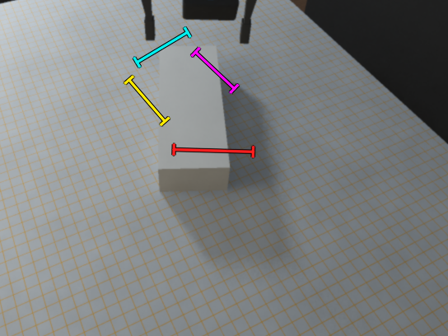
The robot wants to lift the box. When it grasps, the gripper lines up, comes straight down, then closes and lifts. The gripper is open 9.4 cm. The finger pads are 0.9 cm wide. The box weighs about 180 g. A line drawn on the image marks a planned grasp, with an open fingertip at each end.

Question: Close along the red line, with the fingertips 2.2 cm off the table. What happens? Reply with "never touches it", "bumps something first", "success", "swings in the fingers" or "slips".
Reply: bumps something first
